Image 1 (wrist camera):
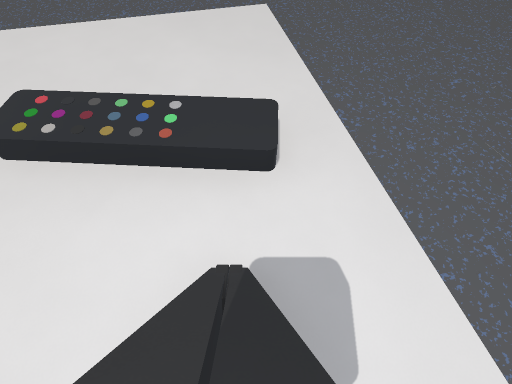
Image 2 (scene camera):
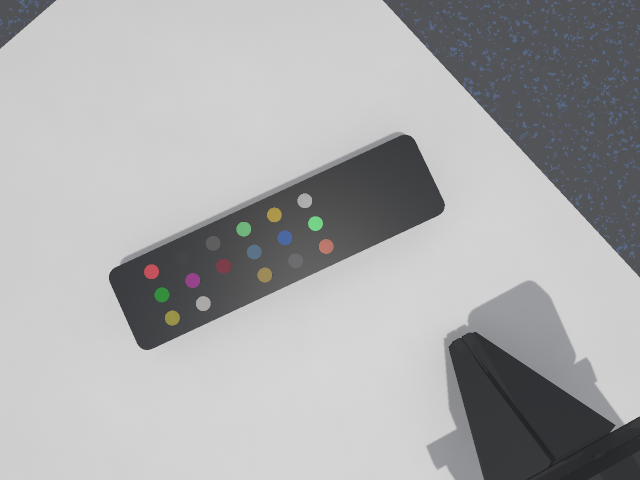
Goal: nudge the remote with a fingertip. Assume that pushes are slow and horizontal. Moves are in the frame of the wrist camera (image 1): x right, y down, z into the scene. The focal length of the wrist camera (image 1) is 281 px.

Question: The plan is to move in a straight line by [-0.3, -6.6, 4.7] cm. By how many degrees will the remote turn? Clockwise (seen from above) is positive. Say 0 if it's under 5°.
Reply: -13

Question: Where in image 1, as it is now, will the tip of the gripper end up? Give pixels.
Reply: [232, 138]

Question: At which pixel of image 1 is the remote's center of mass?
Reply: [140, 128]

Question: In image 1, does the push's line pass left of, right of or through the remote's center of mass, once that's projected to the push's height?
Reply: Right of it
